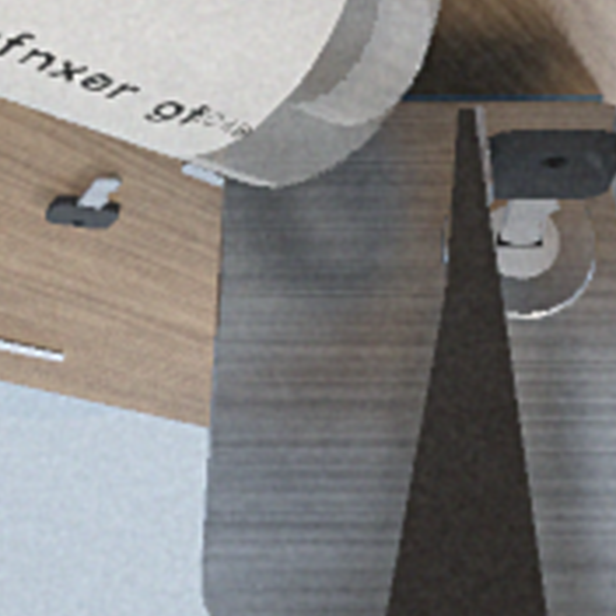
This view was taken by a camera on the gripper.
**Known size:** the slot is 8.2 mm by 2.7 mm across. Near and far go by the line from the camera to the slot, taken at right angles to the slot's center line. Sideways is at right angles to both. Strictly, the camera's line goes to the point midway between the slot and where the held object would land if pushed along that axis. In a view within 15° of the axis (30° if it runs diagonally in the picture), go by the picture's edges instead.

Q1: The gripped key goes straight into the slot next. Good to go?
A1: Yes. It's lined up and straight, so push it straight in.
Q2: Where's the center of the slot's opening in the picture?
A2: (520, 239)
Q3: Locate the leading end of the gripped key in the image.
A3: (521, 238)
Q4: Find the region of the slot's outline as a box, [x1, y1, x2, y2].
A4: [496, 232, 543, 247]
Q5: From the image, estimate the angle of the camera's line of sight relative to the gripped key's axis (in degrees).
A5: 19°
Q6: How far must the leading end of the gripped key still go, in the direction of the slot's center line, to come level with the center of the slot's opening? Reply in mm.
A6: 1 mm
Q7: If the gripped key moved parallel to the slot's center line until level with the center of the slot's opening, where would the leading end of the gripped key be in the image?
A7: (520, 240)
